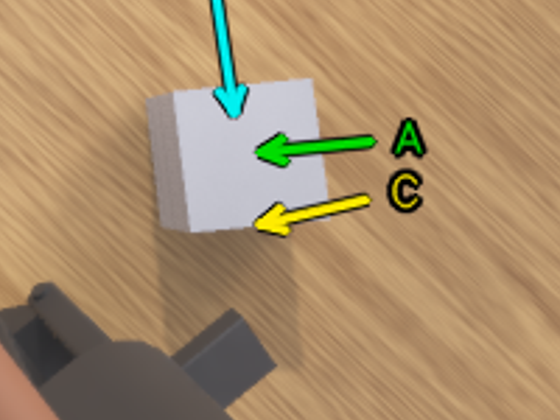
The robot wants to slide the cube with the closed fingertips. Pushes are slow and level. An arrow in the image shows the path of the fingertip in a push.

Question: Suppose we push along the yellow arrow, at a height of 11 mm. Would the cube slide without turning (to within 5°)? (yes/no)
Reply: no
